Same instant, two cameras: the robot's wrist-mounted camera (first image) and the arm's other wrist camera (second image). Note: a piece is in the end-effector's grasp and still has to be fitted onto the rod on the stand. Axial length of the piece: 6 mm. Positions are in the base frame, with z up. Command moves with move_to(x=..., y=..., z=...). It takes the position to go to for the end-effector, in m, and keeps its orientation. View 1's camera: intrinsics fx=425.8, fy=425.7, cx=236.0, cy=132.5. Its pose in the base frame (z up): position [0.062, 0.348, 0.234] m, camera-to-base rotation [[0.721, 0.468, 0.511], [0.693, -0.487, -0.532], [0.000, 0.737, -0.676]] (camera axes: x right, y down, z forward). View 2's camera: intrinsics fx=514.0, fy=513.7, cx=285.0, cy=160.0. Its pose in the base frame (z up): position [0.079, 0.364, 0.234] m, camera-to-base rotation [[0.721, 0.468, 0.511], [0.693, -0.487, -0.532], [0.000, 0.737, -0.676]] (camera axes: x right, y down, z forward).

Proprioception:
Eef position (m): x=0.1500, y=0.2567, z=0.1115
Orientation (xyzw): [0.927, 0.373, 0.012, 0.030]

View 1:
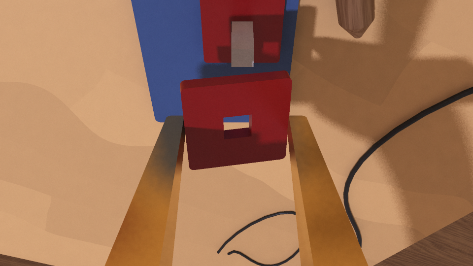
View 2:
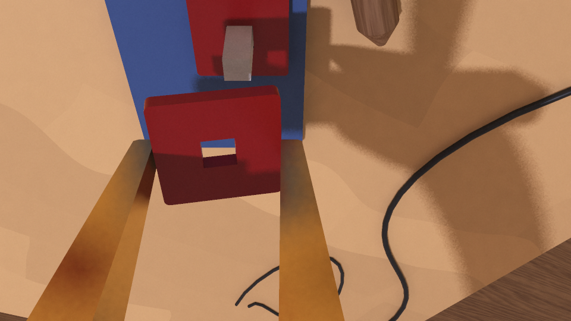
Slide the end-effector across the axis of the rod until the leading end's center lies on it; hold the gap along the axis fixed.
move_to(x=0.1546, y=0.2568, z=0.1115)
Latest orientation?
[0.927, 0.373, 0.012, 0.030]
